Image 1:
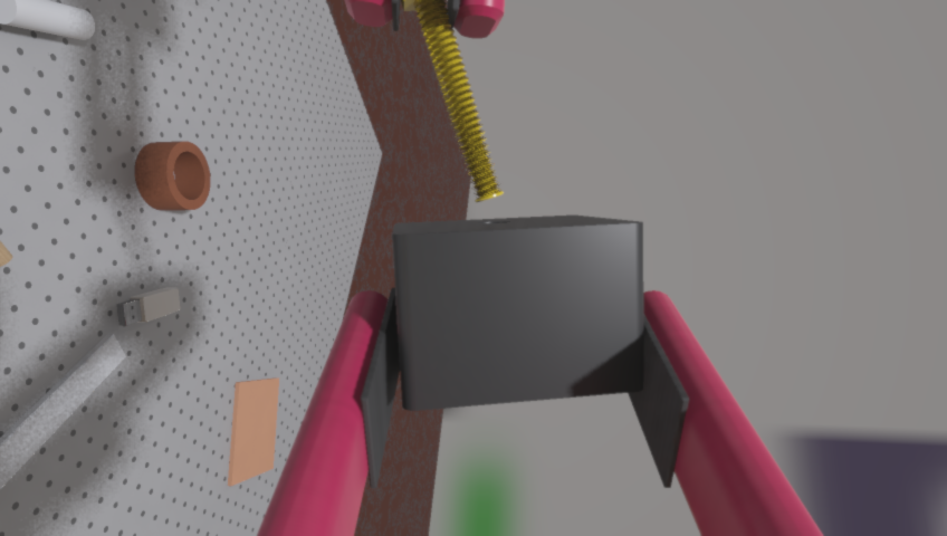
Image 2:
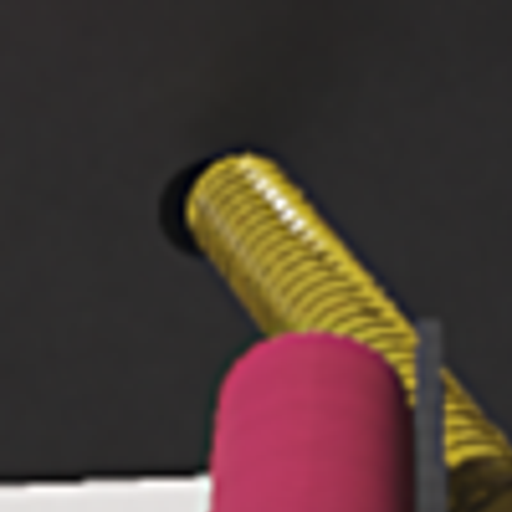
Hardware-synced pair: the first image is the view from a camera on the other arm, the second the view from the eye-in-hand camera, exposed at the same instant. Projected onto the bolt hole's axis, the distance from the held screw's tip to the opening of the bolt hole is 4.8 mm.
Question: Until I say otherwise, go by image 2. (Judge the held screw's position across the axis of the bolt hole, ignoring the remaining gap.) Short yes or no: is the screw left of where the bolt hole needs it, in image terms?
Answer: No

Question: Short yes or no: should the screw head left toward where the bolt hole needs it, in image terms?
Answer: Yes

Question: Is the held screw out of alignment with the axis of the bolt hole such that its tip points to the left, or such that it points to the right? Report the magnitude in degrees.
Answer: left, 15°

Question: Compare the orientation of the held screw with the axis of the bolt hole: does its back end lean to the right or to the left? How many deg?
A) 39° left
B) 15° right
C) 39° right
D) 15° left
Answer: B

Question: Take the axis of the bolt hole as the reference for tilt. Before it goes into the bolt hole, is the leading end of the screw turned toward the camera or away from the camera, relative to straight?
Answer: toward

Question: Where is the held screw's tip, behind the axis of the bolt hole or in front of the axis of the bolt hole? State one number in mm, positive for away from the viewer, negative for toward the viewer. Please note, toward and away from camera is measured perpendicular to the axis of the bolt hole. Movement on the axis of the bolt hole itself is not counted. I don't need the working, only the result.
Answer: -2.5

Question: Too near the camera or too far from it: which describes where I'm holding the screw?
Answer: Too near the camera.
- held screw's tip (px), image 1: (489, 198)
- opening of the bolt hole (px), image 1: (493, 222)
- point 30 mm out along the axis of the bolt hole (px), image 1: (488, 66)
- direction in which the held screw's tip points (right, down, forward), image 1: [0.30, 0.94, 0.14]
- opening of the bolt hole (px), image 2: (215, 210)
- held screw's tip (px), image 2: (239, 204)
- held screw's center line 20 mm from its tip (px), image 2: (374, 378)
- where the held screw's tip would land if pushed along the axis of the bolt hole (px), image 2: (234, 167)
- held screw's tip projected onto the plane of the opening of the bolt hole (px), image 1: (490, 223)
